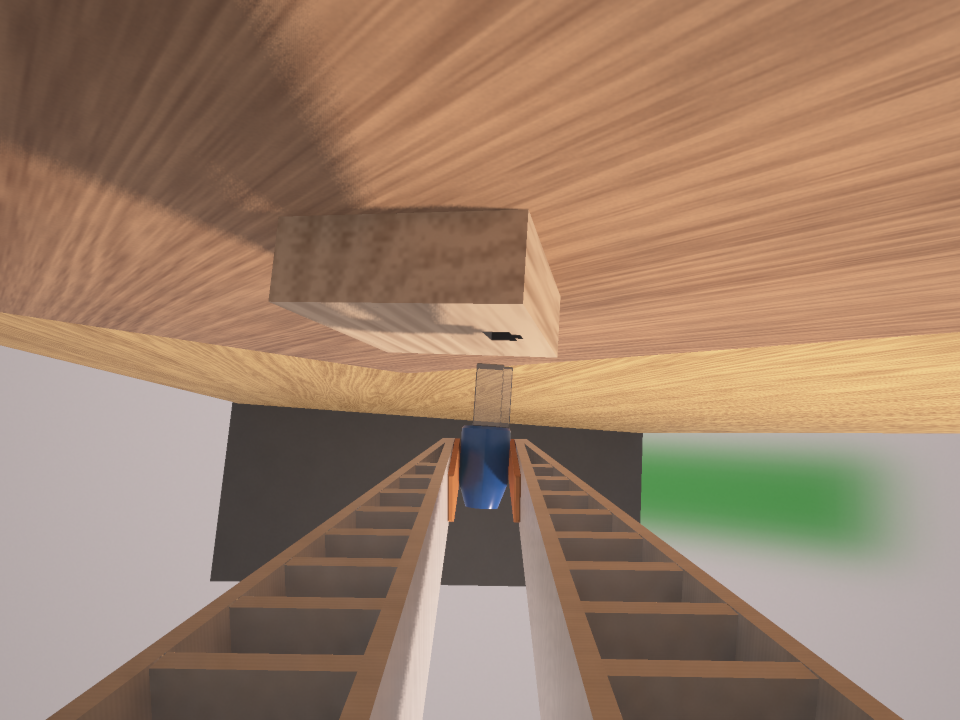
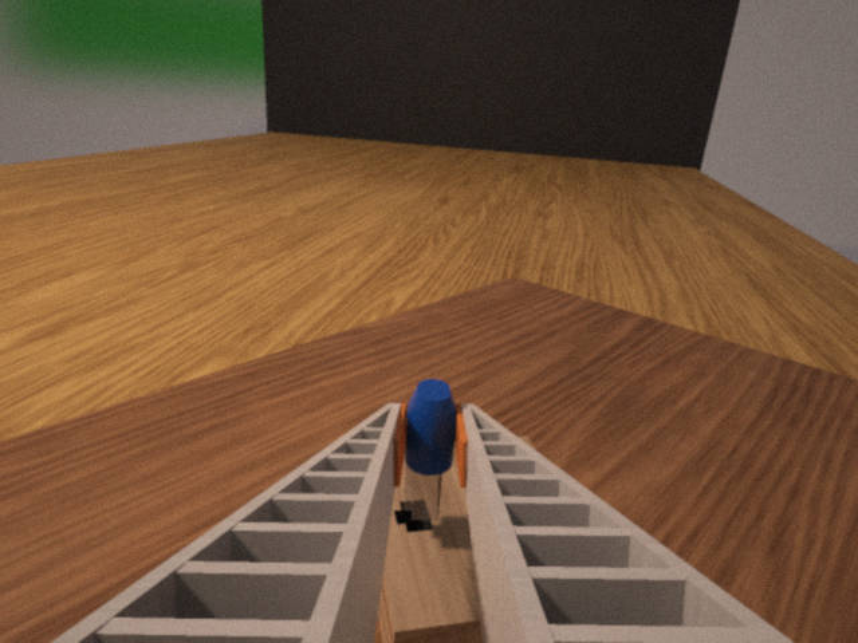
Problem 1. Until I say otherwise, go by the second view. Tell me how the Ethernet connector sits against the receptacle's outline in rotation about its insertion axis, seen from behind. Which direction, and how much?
Clockwise, 13 degrees

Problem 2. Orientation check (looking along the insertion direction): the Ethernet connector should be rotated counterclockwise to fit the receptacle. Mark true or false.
True

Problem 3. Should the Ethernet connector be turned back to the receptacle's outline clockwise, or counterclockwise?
counterclockwise

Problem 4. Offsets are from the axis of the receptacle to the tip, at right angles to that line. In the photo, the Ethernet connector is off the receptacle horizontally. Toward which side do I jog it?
The left side

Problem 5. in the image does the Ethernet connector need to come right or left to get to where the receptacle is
left

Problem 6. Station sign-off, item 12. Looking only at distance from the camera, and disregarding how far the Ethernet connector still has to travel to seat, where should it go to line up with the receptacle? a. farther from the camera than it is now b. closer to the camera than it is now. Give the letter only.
a

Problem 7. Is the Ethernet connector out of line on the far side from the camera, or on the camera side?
On the camera side, 7 mm.
